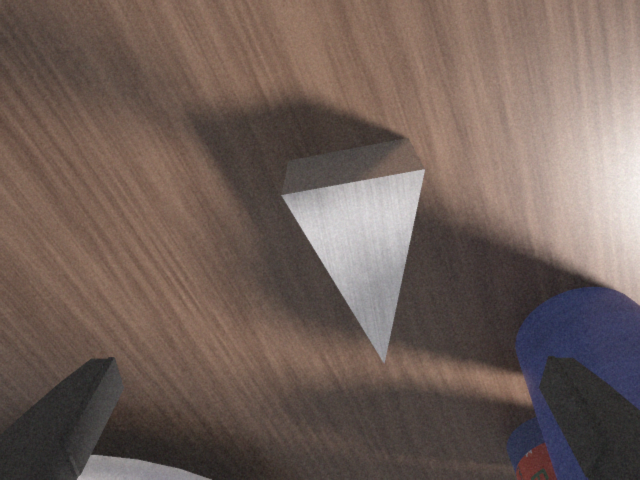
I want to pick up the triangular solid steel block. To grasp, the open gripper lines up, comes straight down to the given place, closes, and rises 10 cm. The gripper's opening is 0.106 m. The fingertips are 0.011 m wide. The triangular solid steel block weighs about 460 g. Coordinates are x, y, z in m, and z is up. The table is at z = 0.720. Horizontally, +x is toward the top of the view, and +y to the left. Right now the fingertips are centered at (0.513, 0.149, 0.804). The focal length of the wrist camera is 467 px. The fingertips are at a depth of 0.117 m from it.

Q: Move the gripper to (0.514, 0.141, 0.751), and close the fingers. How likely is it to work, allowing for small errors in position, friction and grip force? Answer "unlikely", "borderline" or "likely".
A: borderline
